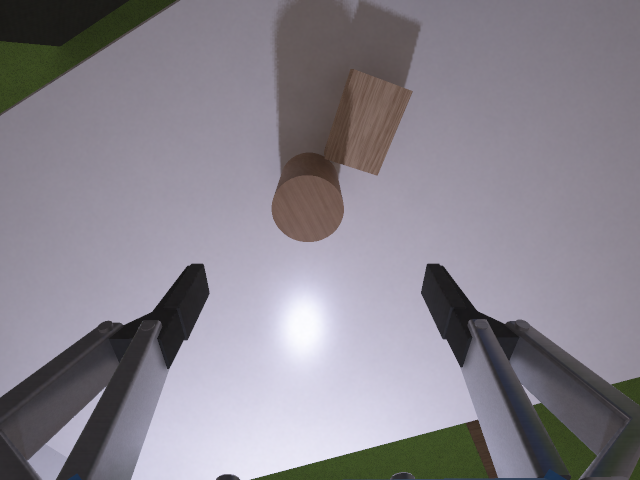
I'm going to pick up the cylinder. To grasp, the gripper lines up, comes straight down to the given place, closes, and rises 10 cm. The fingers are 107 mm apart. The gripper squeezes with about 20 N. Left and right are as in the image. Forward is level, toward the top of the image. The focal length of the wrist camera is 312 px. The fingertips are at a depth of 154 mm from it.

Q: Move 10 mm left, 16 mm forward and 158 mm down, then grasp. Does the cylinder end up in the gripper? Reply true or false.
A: false

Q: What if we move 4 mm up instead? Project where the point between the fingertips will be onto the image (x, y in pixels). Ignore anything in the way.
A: (315, 284)

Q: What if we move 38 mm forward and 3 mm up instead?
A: (315, 210)

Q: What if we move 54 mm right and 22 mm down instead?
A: (412, 254)

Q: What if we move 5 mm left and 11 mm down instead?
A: (306, 266)

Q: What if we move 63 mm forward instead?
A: (314, 148)

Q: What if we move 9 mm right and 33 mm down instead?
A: (331, 245)

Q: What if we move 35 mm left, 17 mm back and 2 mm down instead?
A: (250, 302)

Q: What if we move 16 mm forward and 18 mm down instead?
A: (315, 232)
